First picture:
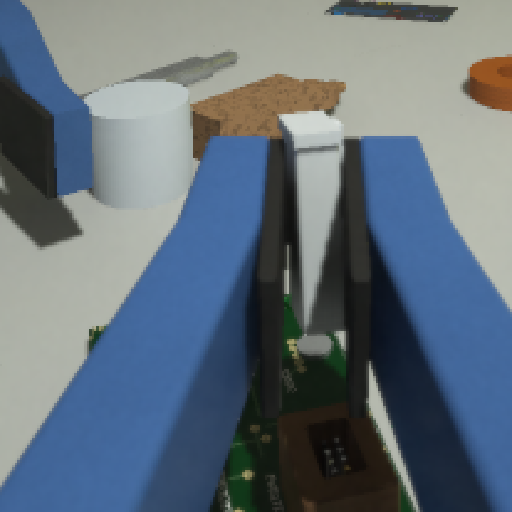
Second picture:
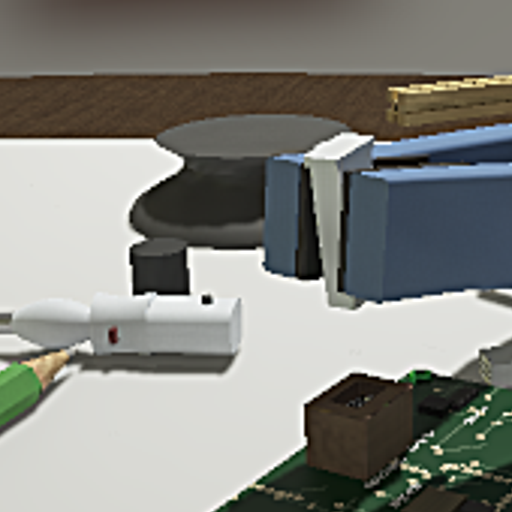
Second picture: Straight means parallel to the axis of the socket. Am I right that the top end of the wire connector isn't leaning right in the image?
Yes
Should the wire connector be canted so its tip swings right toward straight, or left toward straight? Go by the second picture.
Left
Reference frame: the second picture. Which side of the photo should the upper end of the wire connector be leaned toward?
The right.
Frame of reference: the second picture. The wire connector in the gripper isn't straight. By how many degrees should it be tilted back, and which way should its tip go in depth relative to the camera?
6°, tip toward the camera
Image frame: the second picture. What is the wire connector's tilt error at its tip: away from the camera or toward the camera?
The tip is off by 6° away from the camera.
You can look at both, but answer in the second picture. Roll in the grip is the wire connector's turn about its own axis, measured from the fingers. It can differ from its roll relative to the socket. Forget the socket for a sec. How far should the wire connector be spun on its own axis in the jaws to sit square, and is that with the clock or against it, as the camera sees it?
12 degrees with the clock
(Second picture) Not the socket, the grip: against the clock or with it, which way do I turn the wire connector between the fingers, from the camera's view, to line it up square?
with
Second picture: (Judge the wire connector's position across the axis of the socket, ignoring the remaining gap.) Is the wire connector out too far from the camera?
No
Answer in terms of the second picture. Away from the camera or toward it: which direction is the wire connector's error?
Toward the camera.
